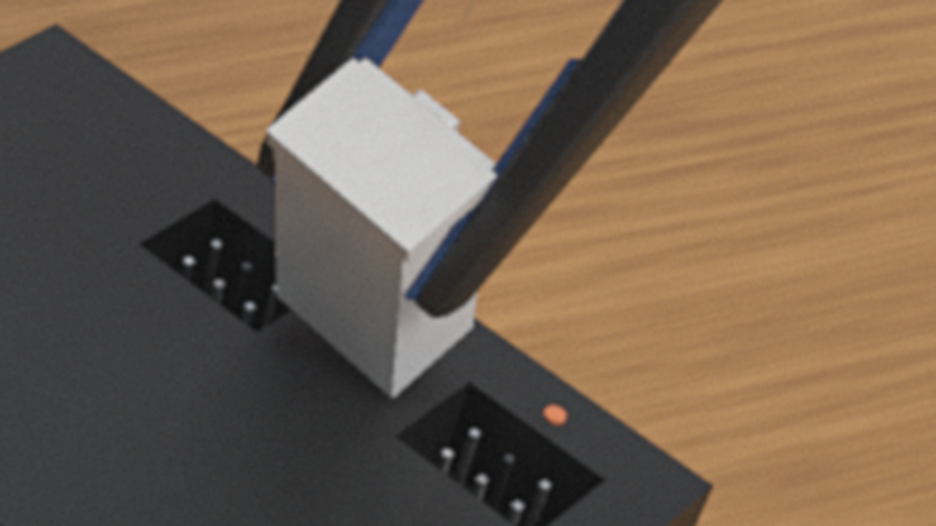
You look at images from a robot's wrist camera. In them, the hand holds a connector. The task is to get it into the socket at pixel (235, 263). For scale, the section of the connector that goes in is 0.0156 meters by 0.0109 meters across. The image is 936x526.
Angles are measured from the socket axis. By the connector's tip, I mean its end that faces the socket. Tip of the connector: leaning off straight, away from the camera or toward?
Away

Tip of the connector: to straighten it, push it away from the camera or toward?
Toward

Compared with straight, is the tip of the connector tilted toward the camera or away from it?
The tip is tilted 20° away from the camera.

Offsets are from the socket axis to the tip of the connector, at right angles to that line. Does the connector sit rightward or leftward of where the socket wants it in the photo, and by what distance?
Rightward, 14.3 mm

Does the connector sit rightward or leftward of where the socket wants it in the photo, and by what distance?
Rightward, 14.3 mm

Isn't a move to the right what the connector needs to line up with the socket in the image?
No

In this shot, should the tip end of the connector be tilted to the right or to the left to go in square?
It should be tilted to the left.

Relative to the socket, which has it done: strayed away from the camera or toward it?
toward

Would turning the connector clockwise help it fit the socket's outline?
No.

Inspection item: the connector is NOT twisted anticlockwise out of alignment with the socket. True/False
True
